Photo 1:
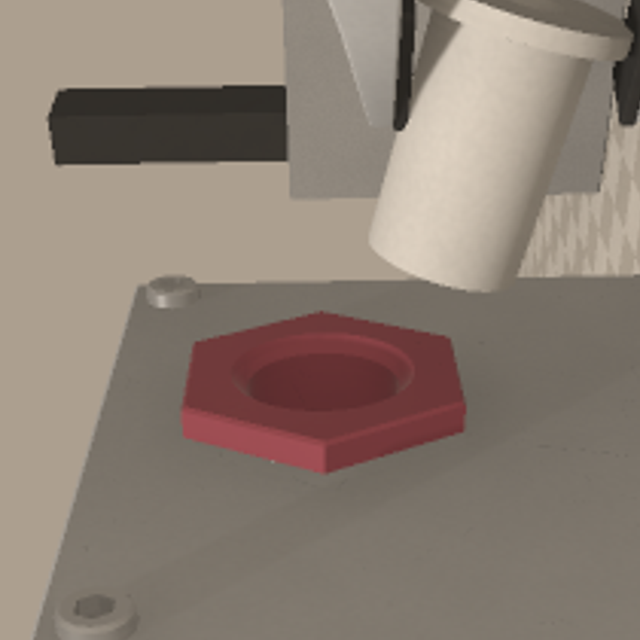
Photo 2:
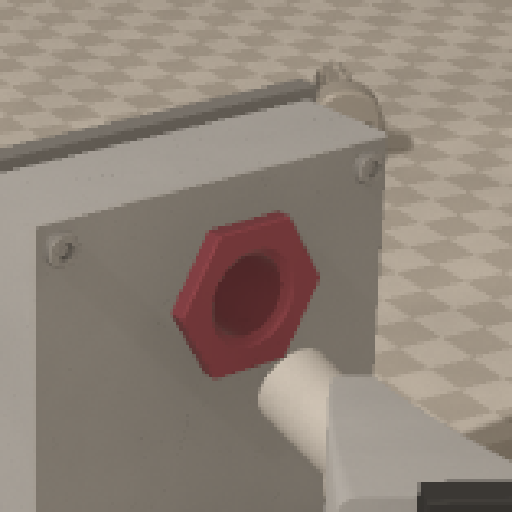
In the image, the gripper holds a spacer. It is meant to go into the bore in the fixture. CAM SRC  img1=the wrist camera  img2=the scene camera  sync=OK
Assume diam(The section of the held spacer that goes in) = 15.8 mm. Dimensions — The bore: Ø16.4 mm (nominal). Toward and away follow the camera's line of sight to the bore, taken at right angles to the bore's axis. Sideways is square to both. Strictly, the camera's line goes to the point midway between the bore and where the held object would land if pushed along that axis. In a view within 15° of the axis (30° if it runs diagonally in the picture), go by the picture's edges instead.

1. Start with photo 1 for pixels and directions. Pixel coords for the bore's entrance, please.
[322, 369]
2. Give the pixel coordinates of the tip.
[442, 257]
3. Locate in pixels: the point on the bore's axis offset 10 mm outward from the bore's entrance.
[320, 280]
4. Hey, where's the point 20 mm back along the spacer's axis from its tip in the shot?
[505, 58]
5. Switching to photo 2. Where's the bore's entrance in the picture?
[253, 298]
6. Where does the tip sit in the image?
[291, 383]
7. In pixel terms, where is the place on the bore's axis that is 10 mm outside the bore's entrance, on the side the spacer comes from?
[287, 316]
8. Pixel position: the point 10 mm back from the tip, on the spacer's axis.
[324, 415]
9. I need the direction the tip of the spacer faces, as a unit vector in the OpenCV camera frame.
[-0.59, -0.55, 0.60]
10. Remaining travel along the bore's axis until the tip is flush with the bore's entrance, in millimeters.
12.3 mm
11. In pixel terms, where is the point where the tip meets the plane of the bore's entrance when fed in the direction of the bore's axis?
[250, 359]
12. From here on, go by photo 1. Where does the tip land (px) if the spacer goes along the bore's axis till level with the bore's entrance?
[438, 368]
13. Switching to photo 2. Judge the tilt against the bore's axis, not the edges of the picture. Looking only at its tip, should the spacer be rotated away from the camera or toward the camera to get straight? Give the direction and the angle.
Away from the camera, 9°
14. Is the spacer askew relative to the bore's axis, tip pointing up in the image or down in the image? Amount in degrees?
up, 13 deg
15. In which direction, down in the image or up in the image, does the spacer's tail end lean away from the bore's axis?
down
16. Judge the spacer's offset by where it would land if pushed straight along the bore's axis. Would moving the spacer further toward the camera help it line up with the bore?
Yes
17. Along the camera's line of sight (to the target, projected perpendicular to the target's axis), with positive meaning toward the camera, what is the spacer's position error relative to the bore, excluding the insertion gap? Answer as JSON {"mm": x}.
{"mm": -7.1}
